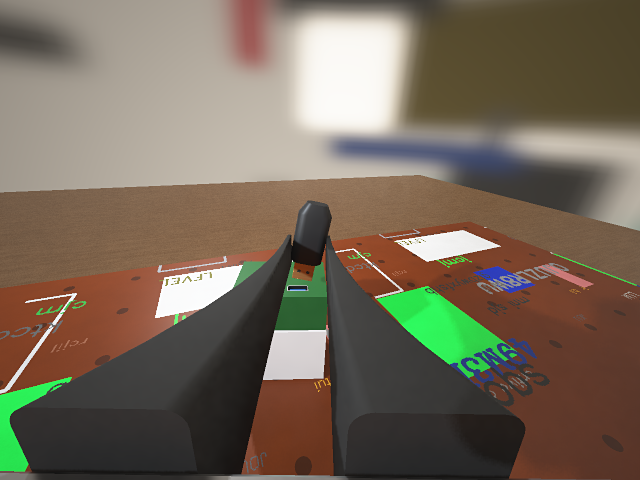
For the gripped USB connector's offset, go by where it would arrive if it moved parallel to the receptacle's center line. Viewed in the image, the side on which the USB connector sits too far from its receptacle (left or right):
Right
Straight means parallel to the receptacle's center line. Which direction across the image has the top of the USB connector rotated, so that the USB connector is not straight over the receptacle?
Right
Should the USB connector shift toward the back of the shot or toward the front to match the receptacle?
Toward the back
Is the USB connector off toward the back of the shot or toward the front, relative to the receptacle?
Toward the front
